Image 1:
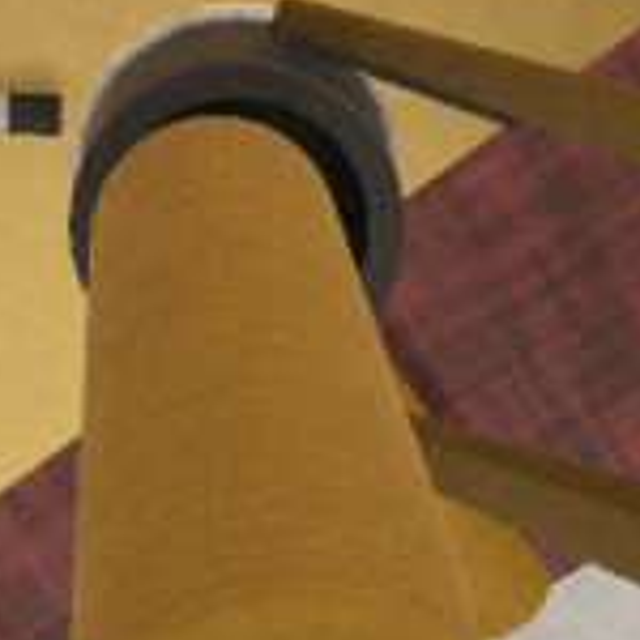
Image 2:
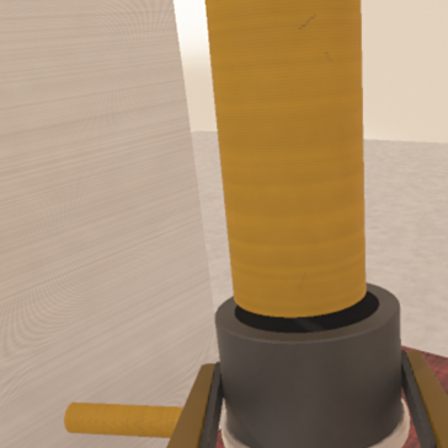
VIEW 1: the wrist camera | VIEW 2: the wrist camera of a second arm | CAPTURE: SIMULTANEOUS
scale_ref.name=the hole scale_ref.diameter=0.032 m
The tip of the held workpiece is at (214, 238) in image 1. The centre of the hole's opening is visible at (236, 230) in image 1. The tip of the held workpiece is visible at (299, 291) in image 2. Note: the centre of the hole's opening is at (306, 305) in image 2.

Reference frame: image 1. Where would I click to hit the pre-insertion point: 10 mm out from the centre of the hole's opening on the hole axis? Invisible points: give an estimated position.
(237, 253)
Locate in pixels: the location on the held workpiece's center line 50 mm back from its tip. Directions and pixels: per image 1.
(234, 380)
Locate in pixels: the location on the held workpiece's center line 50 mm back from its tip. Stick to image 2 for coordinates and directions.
(285, 51)
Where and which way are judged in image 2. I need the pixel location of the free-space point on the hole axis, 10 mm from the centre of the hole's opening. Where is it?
(303, 261)
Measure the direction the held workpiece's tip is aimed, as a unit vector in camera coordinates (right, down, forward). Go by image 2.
[0.07, 0.93, 0.35]
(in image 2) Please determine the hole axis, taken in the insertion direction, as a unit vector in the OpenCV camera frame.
[0.08, 0.95, 0.31]
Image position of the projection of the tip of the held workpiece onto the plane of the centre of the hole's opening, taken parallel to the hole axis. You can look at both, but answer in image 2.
(300, 301)
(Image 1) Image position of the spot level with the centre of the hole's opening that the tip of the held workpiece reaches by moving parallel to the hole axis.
(214, 232)
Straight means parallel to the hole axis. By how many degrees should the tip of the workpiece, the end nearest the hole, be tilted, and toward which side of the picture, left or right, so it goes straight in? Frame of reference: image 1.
2° to the right
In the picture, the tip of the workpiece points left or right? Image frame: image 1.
left
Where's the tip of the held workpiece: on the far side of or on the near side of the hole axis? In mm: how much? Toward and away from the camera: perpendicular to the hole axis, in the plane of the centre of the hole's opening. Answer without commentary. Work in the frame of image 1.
Far side, 0.3 mm
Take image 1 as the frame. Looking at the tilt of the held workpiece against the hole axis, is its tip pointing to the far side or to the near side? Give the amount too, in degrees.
0 degrees
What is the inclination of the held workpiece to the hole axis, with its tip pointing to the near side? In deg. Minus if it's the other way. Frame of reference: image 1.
0
